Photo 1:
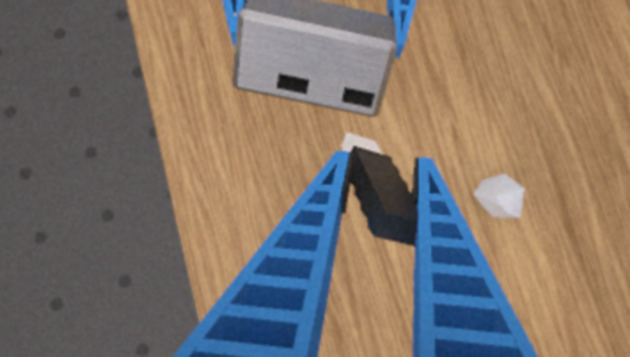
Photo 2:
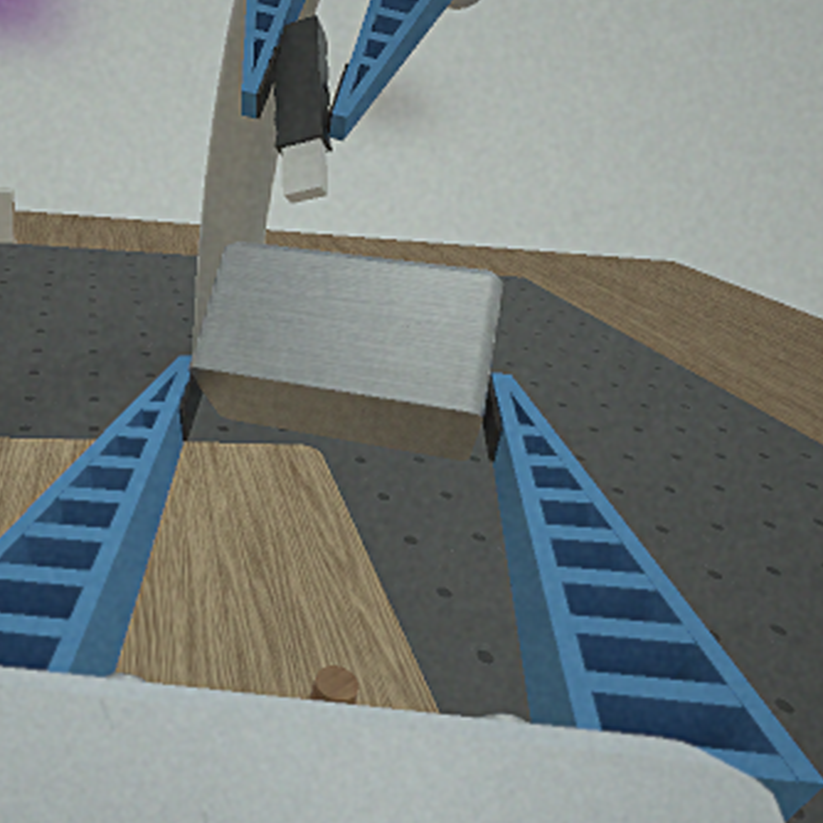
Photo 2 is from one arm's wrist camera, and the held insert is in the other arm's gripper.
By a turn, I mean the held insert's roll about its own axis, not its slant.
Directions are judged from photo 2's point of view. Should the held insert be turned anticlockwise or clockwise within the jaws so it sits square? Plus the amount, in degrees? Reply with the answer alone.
Clockwise, 22°

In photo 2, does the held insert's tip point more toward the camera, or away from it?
Toward
